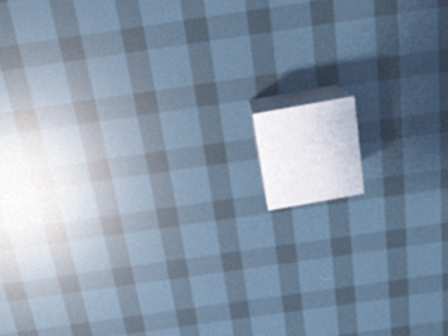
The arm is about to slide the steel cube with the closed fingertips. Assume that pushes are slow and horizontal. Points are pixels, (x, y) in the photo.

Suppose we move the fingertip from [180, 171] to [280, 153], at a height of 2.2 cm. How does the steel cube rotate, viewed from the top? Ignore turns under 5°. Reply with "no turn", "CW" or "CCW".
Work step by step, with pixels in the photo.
In the photo, it goes mostly right.
The center of mass is at [303, 144]. Projected to the push's height, it's at [305, 148].
The push's line passes through the center of mass.
Pushing right, through the center of mass, slides it with almost no turn.
Answer: no turn
